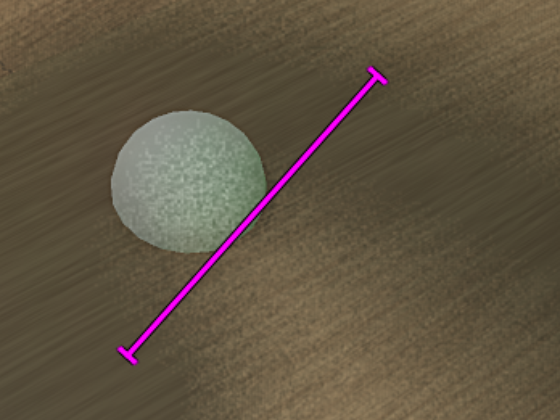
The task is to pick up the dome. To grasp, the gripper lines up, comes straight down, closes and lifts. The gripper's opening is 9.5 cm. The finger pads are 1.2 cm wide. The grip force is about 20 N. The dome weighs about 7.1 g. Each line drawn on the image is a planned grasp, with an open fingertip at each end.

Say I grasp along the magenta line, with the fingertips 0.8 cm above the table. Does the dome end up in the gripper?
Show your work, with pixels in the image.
Open fingertips: (127, 355) and (377, 75)
Way in: clear.
The fingers overlap it by 0.5 cm from their tips.
They only catch its edge, so the first finger pushes it aside.
Answer: No.
